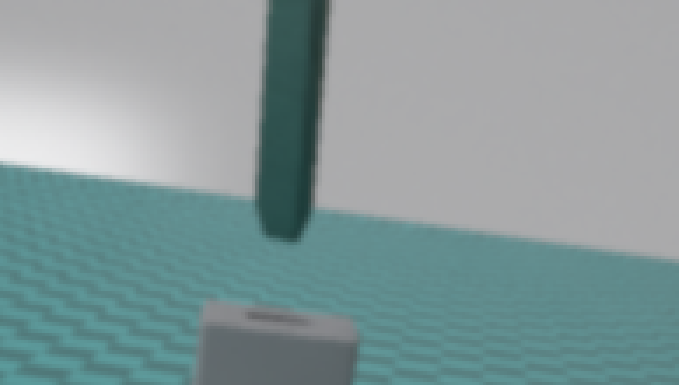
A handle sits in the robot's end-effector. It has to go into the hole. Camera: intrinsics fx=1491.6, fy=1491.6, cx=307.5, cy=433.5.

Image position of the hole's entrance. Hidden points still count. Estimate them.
[280, 318]

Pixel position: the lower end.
[281, 238]

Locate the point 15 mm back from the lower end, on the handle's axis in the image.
[290, 117]

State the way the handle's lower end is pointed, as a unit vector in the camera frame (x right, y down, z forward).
[-0.08, 0.92, 0.39]

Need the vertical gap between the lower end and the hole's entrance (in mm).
11.2 mm

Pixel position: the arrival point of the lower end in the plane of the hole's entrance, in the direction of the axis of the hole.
[270, 326]

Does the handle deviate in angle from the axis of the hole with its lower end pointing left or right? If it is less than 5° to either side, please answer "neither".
neither

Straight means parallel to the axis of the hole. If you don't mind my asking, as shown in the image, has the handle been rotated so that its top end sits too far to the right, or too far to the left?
Its top end sits 3° too far to the left.

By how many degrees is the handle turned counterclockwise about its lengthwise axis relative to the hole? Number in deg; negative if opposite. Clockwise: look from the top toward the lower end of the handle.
-36

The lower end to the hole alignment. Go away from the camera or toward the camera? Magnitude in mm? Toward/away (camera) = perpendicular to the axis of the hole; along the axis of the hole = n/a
Unclear from this view: probably between 1.0 mm toward and 10.0 mm away. A closer look or another angle would help.

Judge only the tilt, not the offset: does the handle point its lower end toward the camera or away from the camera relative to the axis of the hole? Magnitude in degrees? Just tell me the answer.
away, 8°
